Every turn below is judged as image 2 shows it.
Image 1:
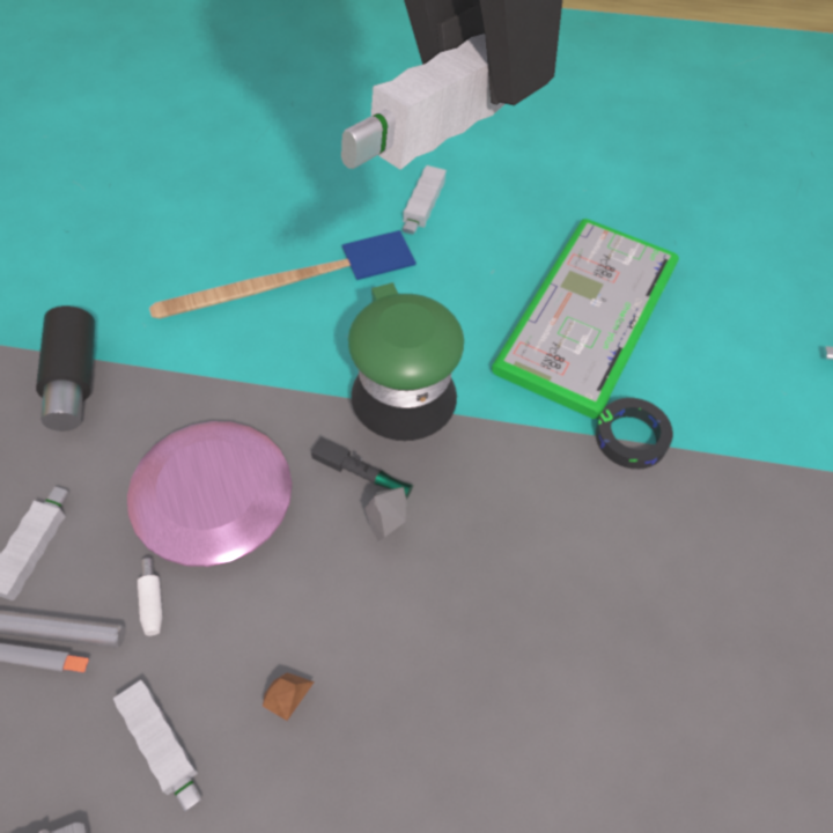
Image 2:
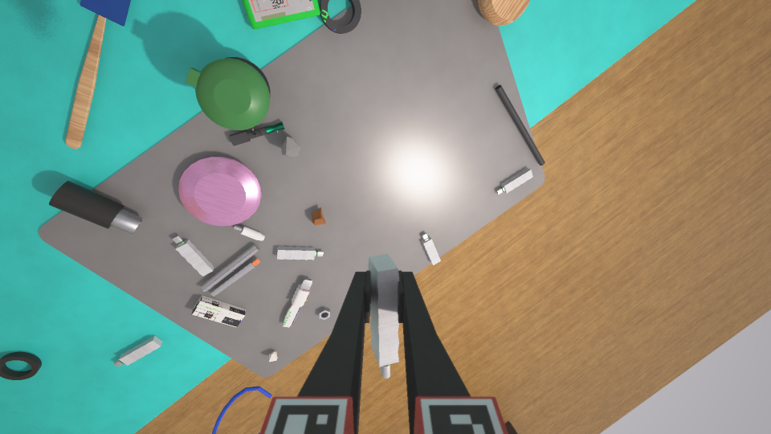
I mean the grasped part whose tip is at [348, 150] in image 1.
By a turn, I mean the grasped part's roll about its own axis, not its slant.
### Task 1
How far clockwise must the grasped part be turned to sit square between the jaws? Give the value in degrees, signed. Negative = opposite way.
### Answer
+17
